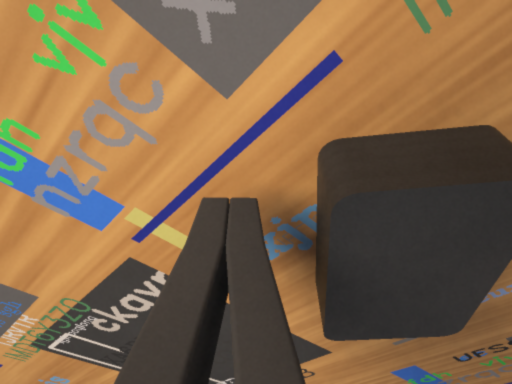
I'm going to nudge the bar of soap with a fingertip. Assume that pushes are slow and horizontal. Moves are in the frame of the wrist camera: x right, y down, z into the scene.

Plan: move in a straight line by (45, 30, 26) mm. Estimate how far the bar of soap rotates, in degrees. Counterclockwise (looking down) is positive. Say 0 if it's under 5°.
19

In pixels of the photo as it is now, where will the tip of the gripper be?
(348, 292)

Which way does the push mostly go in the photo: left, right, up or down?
right

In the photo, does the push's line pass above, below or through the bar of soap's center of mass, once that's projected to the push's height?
Below it
